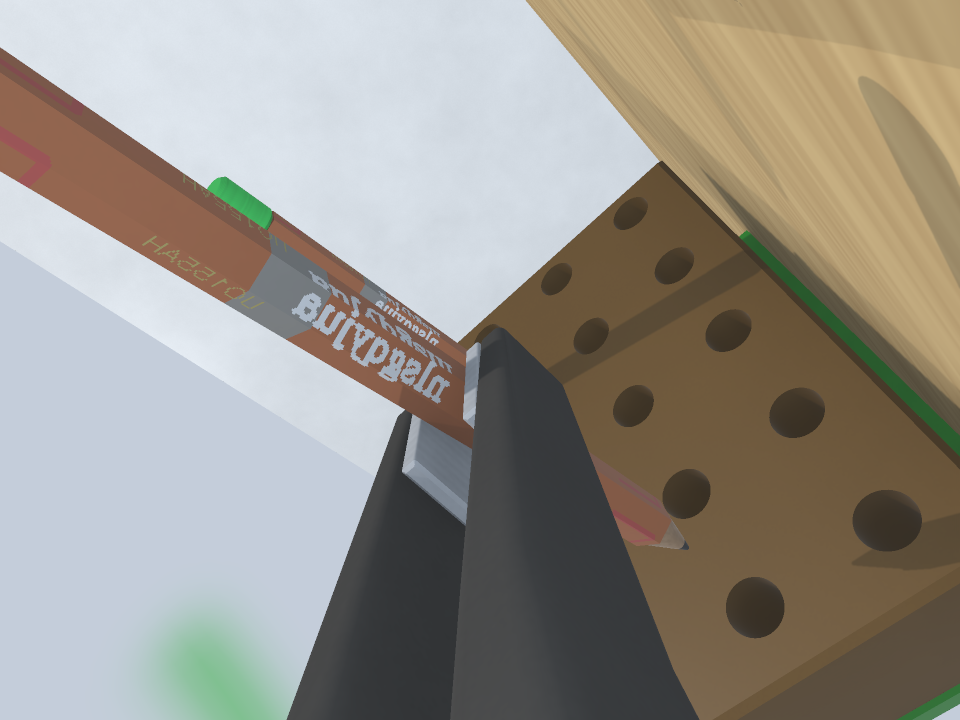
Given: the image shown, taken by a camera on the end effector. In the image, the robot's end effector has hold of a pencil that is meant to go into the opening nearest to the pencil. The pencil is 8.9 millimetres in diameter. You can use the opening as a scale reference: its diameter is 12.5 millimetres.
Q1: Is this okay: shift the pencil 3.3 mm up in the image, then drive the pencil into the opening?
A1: Not yet. That move goes the wrong way. Shift the pencil 3.3 mm down in the image. Then push it straight in.
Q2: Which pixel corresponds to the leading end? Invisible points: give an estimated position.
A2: (686,547)
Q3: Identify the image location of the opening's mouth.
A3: (754,606)
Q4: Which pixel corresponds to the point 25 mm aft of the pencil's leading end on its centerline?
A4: (616,502)
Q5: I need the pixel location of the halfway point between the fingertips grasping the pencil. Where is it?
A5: (479,400)
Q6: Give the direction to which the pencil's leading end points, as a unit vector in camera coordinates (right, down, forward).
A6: [0.64, 0.45, 0.62]
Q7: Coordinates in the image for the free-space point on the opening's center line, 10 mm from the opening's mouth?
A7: (732,593)
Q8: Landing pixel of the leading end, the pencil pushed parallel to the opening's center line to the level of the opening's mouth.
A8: (752,590)
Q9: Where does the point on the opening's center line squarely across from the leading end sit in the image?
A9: (687,565)
